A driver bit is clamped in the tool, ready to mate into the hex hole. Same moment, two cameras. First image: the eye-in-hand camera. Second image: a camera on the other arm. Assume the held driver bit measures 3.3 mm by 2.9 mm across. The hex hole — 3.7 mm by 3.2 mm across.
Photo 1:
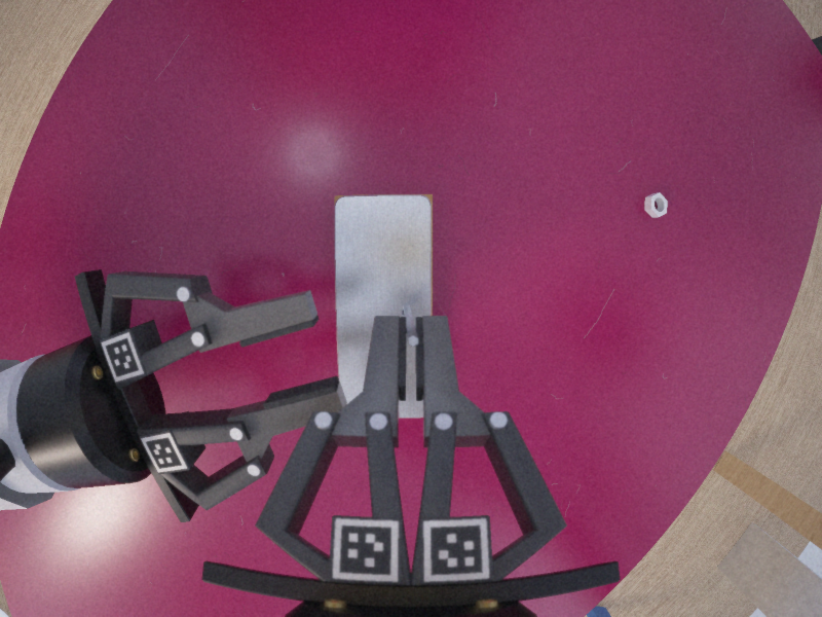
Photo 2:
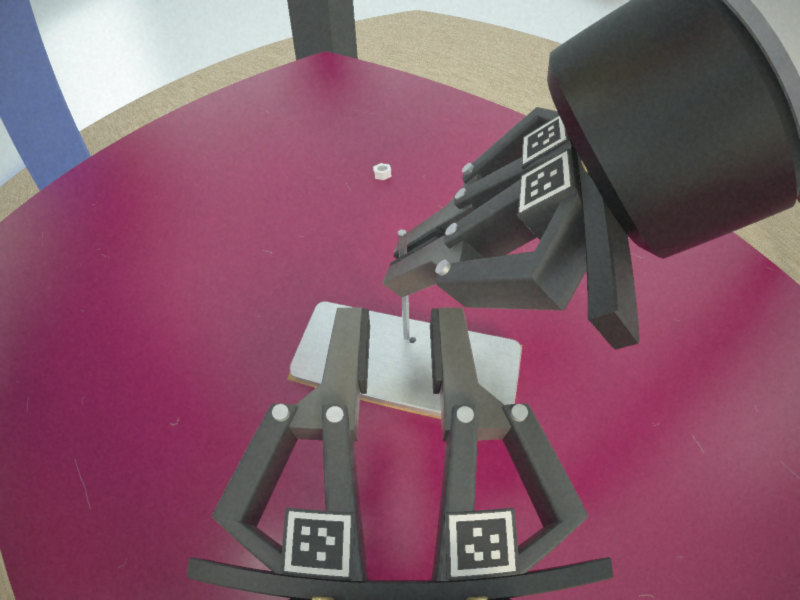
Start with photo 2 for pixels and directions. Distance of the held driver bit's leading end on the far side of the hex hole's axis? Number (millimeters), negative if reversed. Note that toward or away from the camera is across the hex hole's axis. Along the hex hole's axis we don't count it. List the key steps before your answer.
Leading end at x=406, y=337, hex hole at x=412, y=339
Gap along the axis ≈ 0.2 mm
Pushed straight in, it lands at x=406, y=337
Its miss has a component of 2.3 px further from the camera
Scale that way ≈ 1.76 px/mm
Offset = 2.3 / 1.76 = 1.3 mm
Final answer: +1.3
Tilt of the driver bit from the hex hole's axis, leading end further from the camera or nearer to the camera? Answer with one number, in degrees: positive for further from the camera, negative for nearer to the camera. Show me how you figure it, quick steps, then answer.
If it were straight, the driver bit would be seen about 29° from end-on
It's seen about 31° from end-on
Its rear end leans 31 - 29 = 2° further from the camera, so its leading end points nearer to the camera
Final answer: -2
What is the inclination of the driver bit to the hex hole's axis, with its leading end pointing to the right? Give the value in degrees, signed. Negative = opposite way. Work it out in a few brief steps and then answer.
Leading end at x=406, y=337
50 mm back along its center line: x=403, y=271
If it were straight, that would be at x=402, y=275
The difference has a component of 1.4 px to the right
At about 2.55 px/mm, that's 1.4 / 2.55 = 0.5 mm
Its rear end leans asin(0.5 / 50) = 1° that way, so its leading end points to the left
Final answer: -1
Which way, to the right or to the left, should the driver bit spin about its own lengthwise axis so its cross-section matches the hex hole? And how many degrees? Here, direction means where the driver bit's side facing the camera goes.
Can't tell exactly from this view: probably between 29° left and 6° right. A closer look or another angle would help.
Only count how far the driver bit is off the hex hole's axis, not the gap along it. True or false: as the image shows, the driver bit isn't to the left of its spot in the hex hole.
False
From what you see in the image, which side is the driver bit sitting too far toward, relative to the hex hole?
The left
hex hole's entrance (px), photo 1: x=405, y=312
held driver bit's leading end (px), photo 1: x=406, y=306
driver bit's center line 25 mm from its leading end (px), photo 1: x=408, y=314
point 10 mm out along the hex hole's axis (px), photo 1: x=405, y=316
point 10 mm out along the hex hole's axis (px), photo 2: x=412, y=329
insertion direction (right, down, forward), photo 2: [0.05, 0.56, 0.82]
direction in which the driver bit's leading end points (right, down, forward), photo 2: [0.04, 0.59, 0.80]
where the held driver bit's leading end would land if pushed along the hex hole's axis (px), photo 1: x=406, y=306
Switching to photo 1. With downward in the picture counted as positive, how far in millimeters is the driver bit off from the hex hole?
-3.1 mm
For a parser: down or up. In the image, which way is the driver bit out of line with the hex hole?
up
